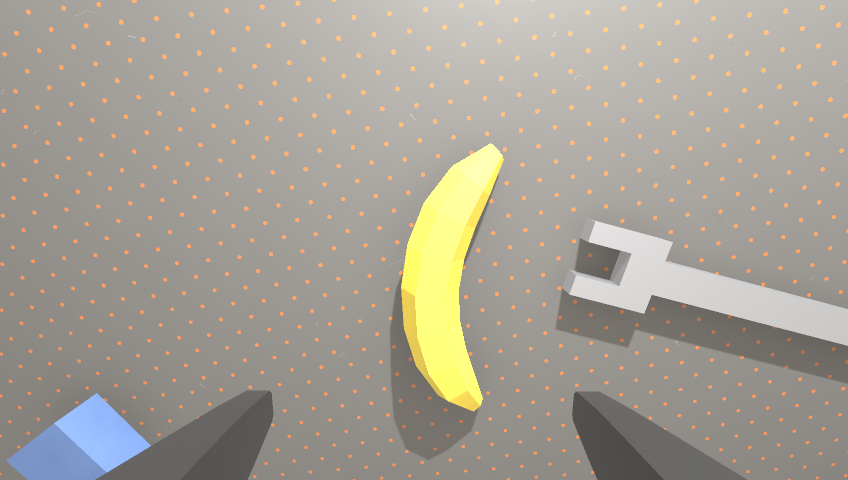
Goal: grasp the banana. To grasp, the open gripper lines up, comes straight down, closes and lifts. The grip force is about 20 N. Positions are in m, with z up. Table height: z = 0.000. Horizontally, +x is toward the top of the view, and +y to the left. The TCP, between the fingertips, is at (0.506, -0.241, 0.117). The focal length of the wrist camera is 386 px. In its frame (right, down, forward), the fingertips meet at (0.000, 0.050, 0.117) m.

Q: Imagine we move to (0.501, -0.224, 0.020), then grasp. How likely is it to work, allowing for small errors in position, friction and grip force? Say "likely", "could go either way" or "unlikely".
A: could go either way

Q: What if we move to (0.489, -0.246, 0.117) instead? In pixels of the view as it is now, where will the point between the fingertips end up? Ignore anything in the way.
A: (438, 452)

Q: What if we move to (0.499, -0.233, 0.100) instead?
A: (400, 392)

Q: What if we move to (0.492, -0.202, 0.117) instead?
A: (297, 444)
